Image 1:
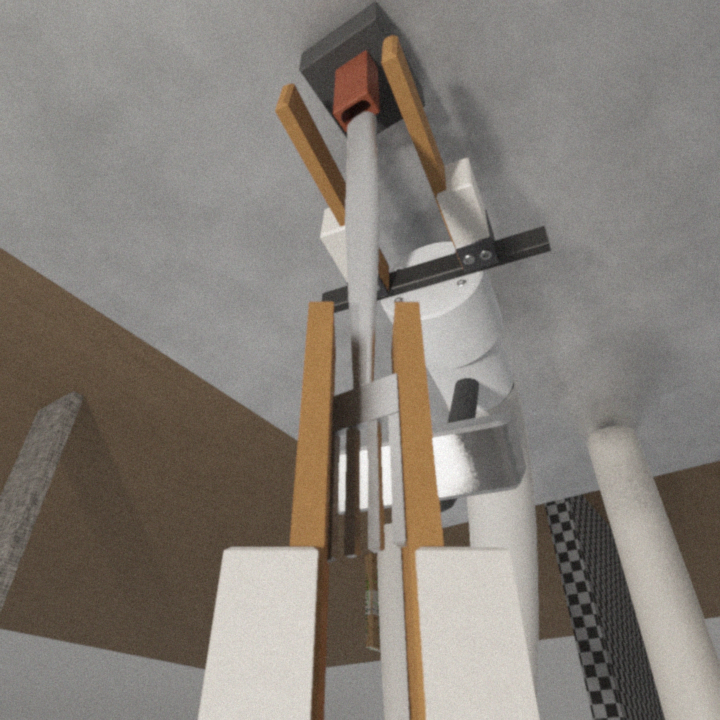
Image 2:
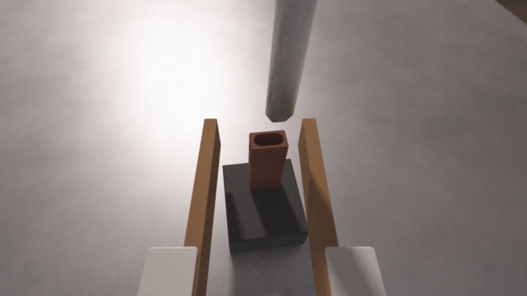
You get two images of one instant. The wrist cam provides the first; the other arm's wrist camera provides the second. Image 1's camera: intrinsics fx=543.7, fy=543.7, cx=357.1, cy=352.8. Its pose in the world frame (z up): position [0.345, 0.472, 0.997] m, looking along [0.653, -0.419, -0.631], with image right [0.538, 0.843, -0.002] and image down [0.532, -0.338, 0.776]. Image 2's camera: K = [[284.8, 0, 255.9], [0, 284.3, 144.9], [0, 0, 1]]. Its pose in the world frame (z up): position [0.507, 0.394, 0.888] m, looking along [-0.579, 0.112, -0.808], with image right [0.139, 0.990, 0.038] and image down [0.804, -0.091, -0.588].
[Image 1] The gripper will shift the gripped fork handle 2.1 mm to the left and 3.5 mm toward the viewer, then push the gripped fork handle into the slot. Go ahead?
Not yet. That move goes the wrong way. Move the gripped fork handle 2.1 mm to the left and 3.5 mm away from the viewer. Then push it straight in.
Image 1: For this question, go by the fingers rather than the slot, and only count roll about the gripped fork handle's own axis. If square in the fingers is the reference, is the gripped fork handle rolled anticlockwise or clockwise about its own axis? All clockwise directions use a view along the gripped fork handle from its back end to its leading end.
Anticlockwise
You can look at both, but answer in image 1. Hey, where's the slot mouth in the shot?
[356, 112]
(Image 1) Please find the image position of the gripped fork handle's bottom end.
[361, 117]
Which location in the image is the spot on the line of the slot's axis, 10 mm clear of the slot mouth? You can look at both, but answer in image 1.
[356, 126]
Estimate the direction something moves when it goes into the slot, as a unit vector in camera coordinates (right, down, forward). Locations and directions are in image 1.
[0.00, -0.78, 0.63]
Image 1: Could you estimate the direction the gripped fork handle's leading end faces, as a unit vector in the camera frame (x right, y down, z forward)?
[0.00, -0.78, 0.63]
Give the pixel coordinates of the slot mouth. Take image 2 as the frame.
[268, 139]
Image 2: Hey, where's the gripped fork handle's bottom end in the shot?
[278, 119]
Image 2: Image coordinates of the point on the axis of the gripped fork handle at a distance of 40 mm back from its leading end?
[292, 30]
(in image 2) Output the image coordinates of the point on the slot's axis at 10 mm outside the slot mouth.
[270, 124]
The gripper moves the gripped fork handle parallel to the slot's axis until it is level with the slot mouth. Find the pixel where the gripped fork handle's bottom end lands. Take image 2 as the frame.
[276, 135]
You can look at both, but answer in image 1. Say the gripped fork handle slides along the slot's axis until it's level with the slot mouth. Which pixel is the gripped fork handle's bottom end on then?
[361, 104]
